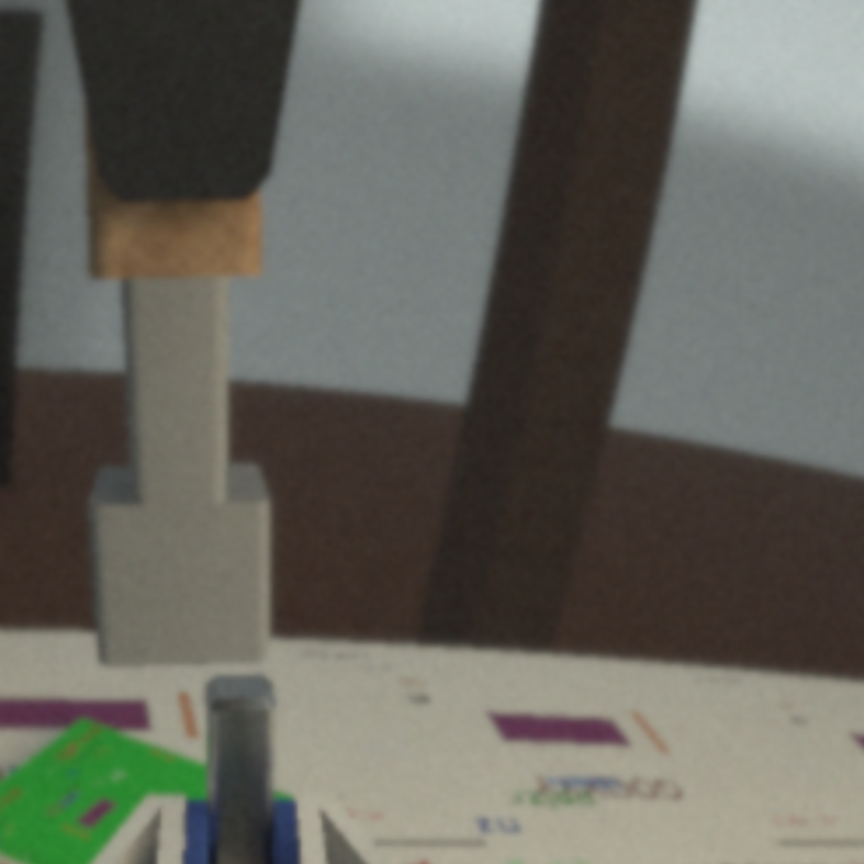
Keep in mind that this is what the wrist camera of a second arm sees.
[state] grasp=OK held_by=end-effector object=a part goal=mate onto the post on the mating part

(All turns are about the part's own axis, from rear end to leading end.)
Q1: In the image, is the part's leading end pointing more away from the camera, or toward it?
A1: away
